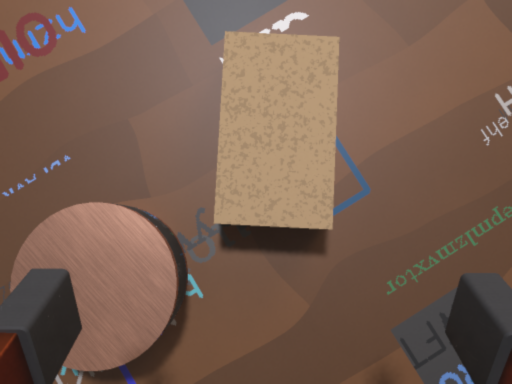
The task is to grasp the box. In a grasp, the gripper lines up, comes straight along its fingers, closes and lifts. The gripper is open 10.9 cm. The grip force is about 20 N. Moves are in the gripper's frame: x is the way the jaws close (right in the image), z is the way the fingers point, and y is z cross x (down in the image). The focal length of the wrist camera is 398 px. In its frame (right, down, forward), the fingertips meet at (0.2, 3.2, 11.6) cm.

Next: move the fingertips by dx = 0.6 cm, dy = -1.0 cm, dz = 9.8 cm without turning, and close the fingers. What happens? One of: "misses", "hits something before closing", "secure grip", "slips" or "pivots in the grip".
misses

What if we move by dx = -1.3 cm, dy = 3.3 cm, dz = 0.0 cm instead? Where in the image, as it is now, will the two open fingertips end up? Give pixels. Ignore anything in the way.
(54, 379) and (388, 382)

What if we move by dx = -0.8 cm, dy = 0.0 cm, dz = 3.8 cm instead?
(96, 232) and (386, 235)

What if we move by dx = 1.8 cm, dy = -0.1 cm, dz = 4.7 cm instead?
(169, 218) and (445, 221)

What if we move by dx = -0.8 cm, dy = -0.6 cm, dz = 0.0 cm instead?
(45, 282) and (429, 286)
